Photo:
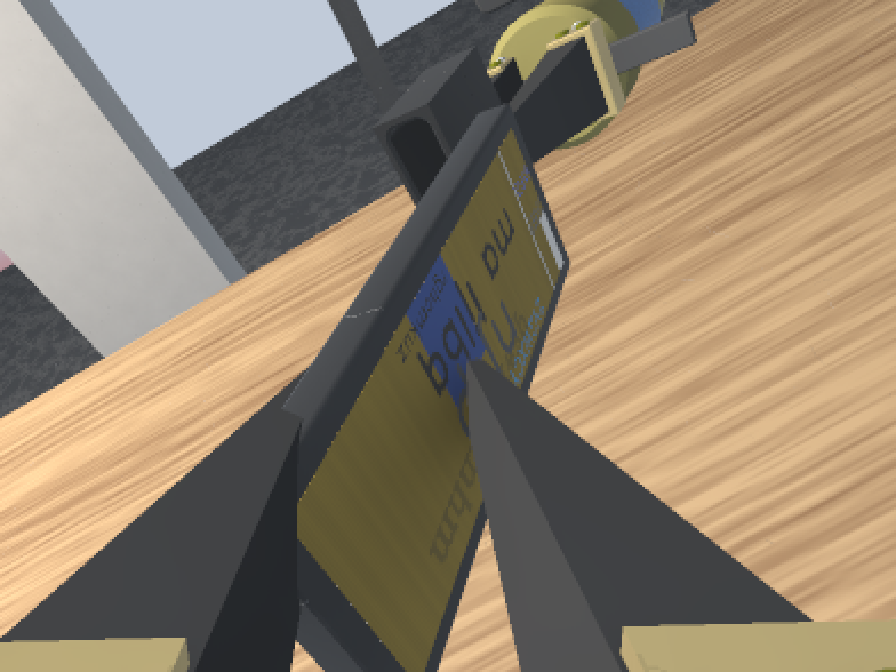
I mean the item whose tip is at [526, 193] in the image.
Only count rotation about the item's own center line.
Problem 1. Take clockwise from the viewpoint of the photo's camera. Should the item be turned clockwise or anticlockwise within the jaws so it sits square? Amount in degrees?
Clockwise, 27 degrees

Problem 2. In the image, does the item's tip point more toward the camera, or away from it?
Away

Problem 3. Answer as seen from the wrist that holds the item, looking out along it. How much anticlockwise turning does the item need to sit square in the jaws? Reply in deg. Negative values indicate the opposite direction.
-27

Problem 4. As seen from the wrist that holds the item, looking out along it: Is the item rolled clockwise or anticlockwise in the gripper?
Anticlockwise

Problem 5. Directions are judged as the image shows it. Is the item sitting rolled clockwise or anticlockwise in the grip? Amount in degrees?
Anticlockwise, 27 degrees
